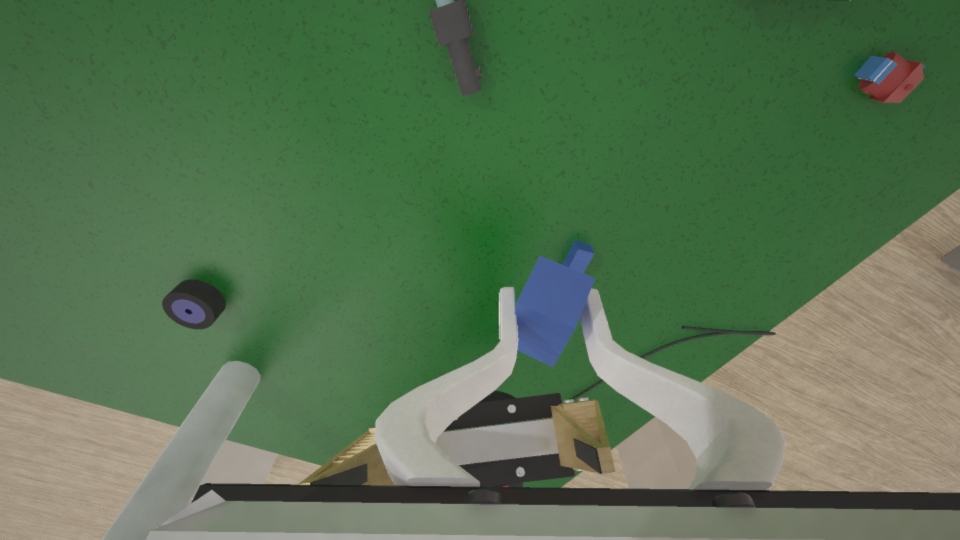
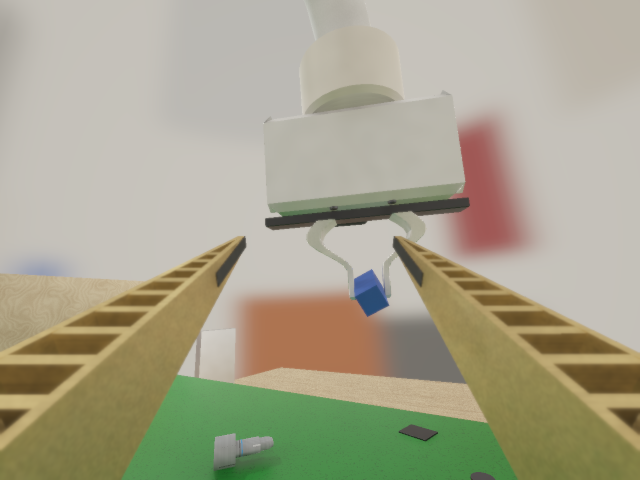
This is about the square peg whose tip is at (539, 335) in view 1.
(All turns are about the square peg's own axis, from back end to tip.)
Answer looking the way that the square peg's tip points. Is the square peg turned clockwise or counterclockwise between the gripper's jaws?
clockwise
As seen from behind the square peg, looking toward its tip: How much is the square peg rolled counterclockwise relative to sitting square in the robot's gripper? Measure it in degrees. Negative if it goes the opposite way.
-26
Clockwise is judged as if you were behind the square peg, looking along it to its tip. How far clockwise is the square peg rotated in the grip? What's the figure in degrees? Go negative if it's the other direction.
+26
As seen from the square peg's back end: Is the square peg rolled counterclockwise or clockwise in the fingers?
clockwise
